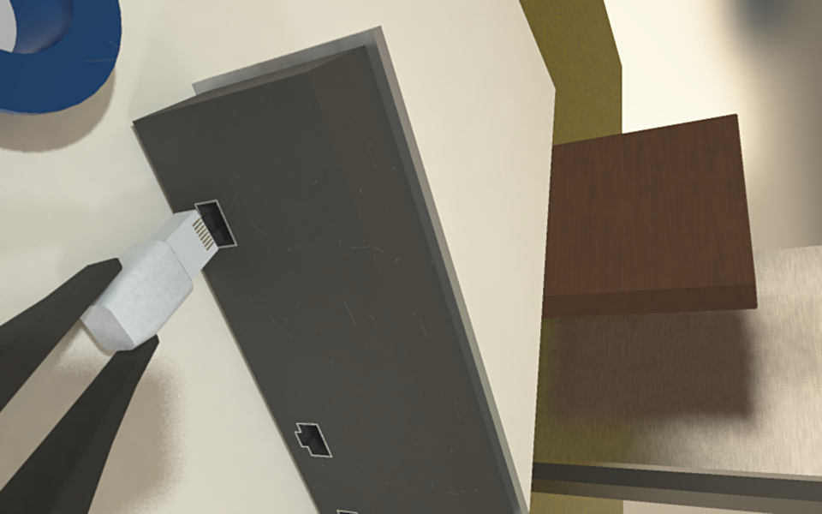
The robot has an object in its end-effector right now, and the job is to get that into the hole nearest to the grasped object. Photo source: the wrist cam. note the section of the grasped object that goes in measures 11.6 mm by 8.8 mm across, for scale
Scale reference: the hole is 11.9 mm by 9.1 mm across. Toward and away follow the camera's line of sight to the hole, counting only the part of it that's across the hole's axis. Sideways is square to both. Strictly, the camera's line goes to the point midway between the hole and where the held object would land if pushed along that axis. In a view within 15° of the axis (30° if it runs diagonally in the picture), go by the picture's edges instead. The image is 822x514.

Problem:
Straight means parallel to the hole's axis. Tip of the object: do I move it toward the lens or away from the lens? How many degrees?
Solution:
Toward the lens, 2°

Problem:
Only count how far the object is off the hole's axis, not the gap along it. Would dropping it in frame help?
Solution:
Yes

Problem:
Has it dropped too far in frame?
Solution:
No

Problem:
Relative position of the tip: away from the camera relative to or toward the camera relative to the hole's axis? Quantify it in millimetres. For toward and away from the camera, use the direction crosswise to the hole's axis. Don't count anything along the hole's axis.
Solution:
away, 3 mm

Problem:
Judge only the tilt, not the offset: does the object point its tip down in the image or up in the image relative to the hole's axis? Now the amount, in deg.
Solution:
up, 10°
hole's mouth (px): (216, 224)
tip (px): (197, 230)
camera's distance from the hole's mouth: 16.3 cm
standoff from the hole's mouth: 4 mm
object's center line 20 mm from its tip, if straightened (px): (138, 270)
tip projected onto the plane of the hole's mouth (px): (206, 224)
